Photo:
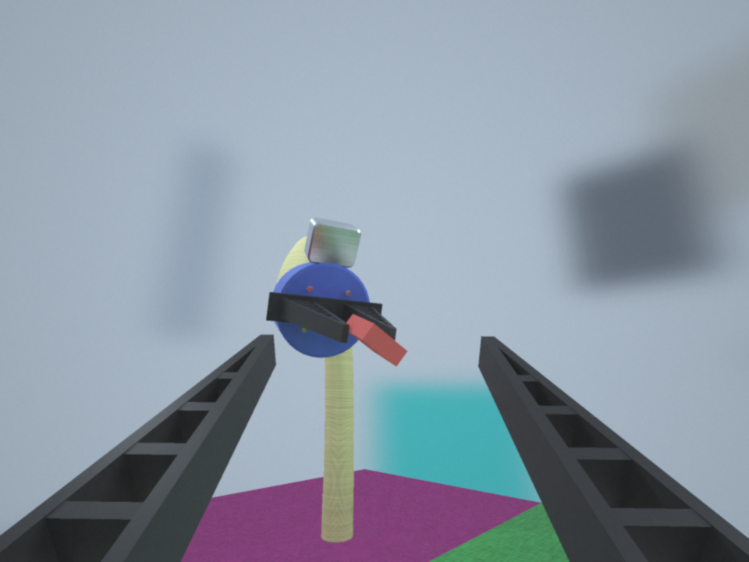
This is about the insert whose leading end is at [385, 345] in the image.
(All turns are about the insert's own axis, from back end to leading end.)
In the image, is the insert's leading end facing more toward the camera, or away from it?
toward

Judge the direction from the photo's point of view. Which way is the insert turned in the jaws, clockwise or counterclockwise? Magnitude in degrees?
32 degrees clockwise

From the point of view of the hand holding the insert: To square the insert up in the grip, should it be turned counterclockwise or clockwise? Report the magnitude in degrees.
32 degrees clockwise

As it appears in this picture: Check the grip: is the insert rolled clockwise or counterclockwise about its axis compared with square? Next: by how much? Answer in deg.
32 degrees clockwise

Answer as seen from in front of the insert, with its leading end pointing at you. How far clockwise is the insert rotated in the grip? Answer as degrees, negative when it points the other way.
32
